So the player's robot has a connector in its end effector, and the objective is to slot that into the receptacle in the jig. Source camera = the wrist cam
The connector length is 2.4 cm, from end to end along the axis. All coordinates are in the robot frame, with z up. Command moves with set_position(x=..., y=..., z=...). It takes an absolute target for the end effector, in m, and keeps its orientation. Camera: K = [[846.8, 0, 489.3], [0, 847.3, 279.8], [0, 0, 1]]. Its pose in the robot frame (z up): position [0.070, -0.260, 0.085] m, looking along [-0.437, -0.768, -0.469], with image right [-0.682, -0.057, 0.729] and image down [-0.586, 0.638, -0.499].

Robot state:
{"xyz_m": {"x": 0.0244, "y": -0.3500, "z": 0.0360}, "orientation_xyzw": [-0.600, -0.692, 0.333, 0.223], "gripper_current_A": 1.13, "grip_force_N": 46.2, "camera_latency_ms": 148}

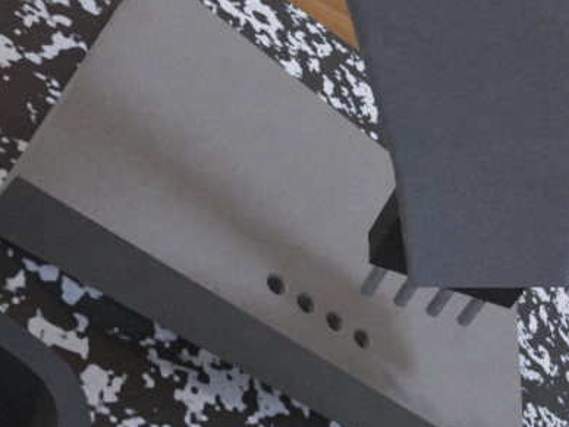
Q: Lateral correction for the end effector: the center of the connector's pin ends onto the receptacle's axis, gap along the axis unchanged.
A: set_position(x=0.0332, y=-0.3482, z=0.0360)
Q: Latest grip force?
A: 46.2 N
